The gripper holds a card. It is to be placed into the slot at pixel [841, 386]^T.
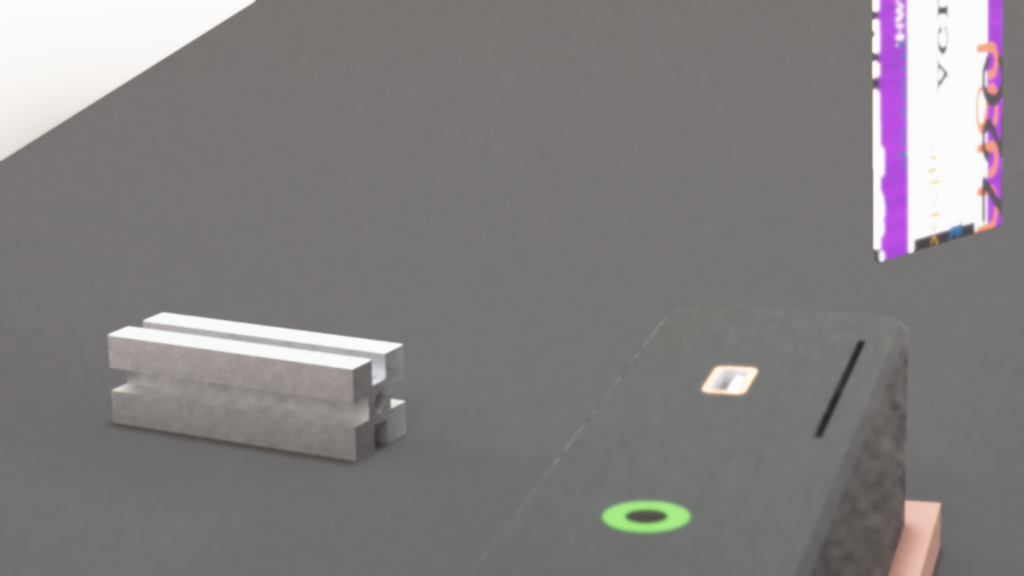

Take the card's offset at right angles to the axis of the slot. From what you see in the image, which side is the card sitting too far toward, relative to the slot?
The right
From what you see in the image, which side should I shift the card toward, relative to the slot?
The left
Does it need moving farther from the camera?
Yes.
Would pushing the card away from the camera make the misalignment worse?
No
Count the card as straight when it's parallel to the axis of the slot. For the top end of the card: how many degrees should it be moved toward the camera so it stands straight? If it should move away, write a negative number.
+7°
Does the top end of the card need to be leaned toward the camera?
Yes
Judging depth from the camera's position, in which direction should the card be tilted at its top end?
Toward the camera's position
